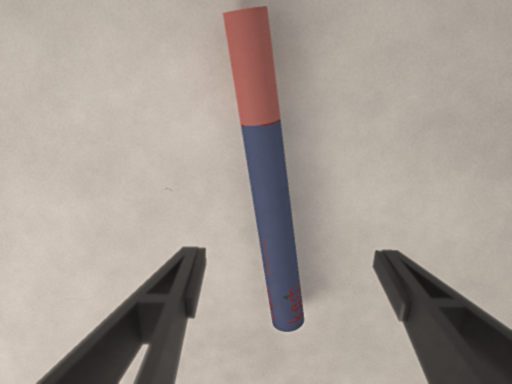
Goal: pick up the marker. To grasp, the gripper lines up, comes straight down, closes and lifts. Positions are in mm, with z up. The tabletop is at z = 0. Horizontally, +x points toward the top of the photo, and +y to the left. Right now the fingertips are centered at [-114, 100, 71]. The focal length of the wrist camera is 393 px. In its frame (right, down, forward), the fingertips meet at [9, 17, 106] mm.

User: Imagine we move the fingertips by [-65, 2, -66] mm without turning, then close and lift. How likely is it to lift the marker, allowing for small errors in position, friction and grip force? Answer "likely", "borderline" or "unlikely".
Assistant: likely

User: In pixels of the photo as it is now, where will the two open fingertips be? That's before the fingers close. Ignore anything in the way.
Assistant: [225, 298] and [317, 299]

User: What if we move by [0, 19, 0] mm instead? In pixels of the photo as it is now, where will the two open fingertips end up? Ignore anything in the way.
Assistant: [134, 255] and [301, 258]

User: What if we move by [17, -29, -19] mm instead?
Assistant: [308, 171] and [459, 174]
